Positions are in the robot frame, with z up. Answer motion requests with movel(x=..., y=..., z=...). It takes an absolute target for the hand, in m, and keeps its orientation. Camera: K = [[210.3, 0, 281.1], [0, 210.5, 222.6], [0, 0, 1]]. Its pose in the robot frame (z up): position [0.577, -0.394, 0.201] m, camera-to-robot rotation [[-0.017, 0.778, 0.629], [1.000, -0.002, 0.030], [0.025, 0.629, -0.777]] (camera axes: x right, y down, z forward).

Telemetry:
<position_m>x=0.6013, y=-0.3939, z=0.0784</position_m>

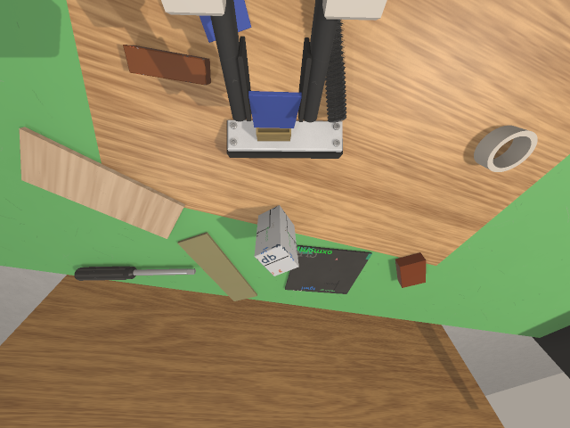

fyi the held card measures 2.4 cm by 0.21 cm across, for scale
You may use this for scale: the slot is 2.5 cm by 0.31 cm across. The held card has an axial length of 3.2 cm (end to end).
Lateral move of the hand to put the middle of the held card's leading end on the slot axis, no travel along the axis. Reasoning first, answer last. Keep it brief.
Now at x=0.6013, y=-0.3939, z=0.0784
Move by x=-0.0117, y=-0.0004, z=-0.0098
x: 0.6013 - 0.0117 = 0.5896
y: -0.3939 - 0.0004 = -0.3943
z: 0.0784 - 0.0098 = 0.0686
Answer: movel(x=0.5896, y=-0.3943, z=0.0686)
